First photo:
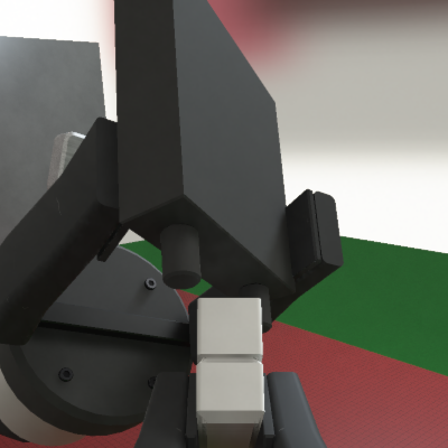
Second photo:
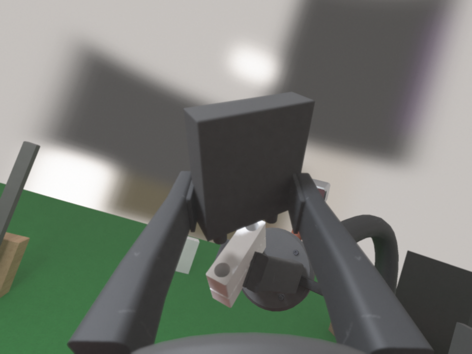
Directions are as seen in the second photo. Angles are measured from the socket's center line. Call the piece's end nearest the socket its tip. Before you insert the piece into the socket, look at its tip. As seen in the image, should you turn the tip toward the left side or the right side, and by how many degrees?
The right side, 6 degrees

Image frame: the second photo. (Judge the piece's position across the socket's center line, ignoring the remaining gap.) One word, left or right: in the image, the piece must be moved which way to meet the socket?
left

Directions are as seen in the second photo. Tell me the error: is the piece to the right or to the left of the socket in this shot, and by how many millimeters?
To the right, 6 millimeters

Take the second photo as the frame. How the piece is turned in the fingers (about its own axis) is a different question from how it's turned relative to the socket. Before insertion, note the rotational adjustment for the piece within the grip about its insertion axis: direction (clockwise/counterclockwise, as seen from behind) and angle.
Clockwise, 29°

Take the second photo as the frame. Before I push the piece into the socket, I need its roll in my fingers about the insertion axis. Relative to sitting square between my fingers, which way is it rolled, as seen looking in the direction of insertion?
Counterclockwise

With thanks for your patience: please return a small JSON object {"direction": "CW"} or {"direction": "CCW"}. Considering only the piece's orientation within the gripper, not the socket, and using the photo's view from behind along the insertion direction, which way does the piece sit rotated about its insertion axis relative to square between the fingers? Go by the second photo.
{"direction": "CCW"}

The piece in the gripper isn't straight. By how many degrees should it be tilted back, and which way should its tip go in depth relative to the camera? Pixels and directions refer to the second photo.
2°, tip away from the camera

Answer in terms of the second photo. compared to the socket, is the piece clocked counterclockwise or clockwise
clockwise

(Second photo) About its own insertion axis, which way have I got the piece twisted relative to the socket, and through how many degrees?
Clockwise, through 32 degrees.

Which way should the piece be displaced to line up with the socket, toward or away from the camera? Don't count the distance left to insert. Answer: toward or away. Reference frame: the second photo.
toward

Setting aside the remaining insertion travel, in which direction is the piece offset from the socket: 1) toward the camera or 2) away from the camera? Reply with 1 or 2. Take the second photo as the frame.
2

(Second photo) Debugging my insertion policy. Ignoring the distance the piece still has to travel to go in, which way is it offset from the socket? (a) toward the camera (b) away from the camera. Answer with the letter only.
b
